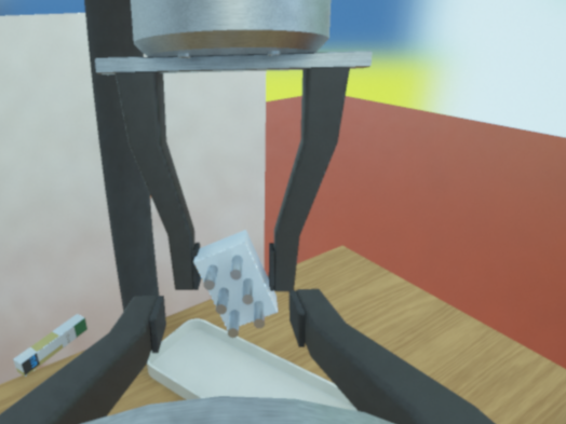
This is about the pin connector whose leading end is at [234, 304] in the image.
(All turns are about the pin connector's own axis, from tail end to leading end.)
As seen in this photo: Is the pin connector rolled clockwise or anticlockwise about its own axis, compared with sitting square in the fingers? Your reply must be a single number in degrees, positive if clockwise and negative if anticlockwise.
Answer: -23

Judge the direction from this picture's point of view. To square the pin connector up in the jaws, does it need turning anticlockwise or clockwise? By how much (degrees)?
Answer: 23° clockwise

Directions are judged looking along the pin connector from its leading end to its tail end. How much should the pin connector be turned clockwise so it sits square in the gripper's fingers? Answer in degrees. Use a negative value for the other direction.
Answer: 23

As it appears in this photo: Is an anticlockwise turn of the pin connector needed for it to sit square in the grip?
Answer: No
